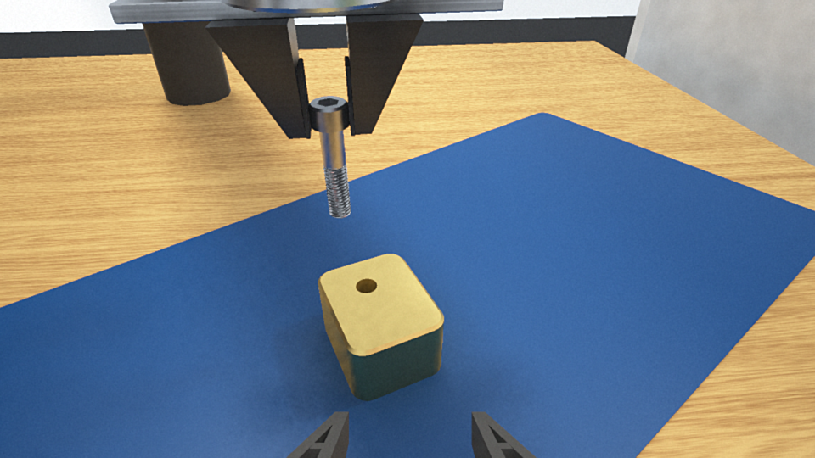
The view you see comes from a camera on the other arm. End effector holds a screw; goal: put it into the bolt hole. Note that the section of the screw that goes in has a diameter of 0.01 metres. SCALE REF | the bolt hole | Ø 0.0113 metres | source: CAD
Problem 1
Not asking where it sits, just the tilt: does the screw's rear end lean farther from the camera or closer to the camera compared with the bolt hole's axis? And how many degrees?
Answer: closer, 1 deg
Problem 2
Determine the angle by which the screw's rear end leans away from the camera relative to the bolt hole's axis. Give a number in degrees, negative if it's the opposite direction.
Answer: -1
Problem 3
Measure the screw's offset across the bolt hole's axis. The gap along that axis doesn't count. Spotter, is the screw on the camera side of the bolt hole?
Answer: Yes
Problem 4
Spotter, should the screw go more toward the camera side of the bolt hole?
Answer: No
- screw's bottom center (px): (340, 212)
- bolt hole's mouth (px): (366, 285)
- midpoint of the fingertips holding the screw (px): (330, 130)
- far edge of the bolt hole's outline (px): (365, 278)
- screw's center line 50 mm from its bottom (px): (328, 107)
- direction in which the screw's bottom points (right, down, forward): [0.00, 0.80, 0.60]
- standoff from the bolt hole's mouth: 49 mm
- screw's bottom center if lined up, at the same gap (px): (360, 207)
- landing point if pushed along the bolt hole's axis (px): (348, 291)
